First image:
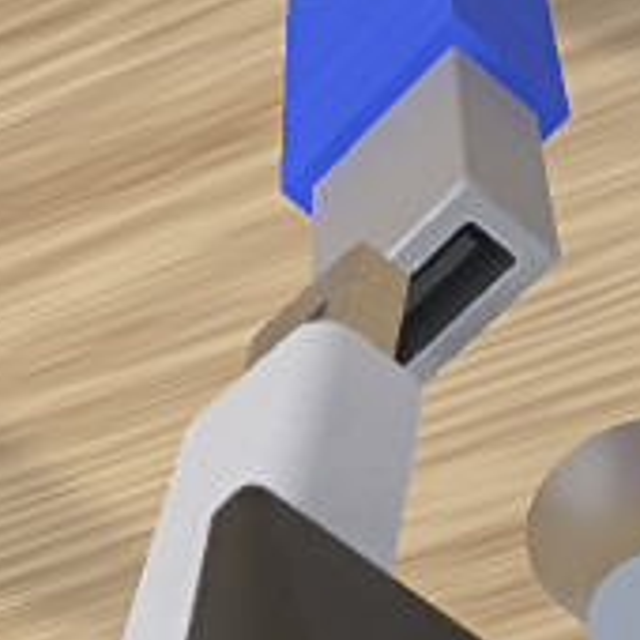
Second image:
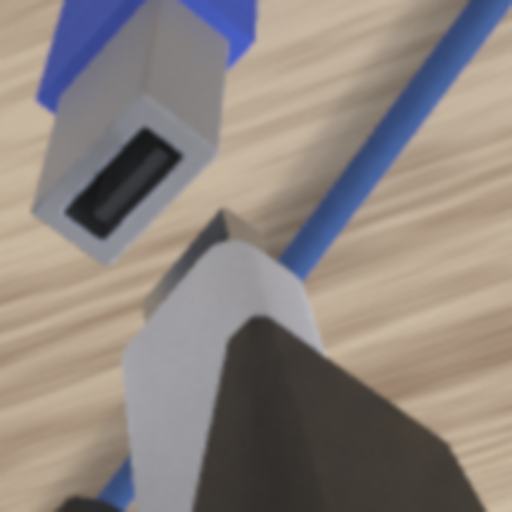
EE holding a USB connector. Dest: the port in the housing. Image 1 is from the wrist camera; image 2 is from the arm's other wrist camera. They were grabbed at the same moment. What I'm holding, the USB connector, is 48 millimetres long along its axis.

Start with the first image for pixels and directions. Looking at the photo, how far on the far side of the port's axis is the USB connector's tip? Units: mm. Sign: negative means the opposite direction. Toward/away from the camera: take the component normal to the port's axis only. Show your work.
The first image: tip at [330, 306], port at [434, 296]
The second image: tip at [200, 267], port at [123, 184]
Let g be the gap along the axis, d the offset away from the first image's camera, and s the offset to the right in the first image
s ≈ -7.3 mm
In the first image it looks 0.1 mm out along the axis: 0.49 g + 0.87 d + 0.04 s = 0.1
In the second image it looks 6.0 mm out along the axis: 0.5 g - 0.83 d + 0.23 s = 6.0
Solving: g = 8.3 mm, d = -4.2 mm
So: -4.2

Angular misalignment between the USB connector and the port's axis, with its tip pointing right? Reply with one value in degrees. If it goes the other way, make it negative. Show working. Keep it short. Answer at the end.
Tip at [330, 306]
10 mm back along its center line: [308, 396]
If it were straight, that would be at [330, 382]
The difference has a component of 23.1 px left
At about 15.36 px/mm, that's 23.1 / 15.36 = 1.5 mm
Its back end leans asin(1.5 / 10) = 9° that way, so its tip points right
So: +9

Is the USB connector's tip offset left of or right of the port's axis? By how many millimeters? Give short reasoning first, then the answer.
Tip at [330, 306], port at [434, 296]
Gap along the axis ≈ 8.3 mm
Pushed straight in, it lands at [330, 249]
Its miss has a component of 101.9 px left
Scale that way ≈ 13.94 px/mm
Offset = 101.9 / 13.94 = 7.3 mm
So: 7.3 mm left

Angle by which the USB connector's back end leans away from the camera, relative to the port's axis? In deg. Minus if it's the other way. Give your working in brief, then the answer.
Tip at [330, 306]
10 mm back along its center line: [308, 396]
If it were straight, that would be at [330, 382]
The difference has a component of 14.7 px farther from the camera
At about 13.13 px/mm, that's 14.7 / 13.13 = 1.1 mm
Its back end leans asin(1.1 / 10) = 6° that way, so its tip points closer to the camera
So: +6
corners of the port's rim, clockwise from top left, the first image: [350, 332], [469, 217], [520, 259], [400, 371]
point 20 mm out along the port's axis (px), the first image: [445, 446]
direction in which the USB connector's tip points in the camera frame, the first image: [0.17, -0.66, 0.73]
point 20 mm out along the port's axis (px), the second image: [101, 303]
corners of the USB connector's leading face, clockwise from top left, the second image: [222, 204], [261, 231], [179, 328], [140, 302]
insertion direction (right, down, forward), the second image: [0.03, -0.57, 0.82]
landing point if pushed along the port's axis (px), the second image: [205, 219]

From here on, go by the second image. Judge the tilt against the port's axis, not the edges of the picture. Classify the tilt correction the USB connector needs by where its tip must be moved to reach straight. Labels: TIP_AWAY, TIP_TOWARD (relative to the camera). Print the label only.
TIP_TOWARD
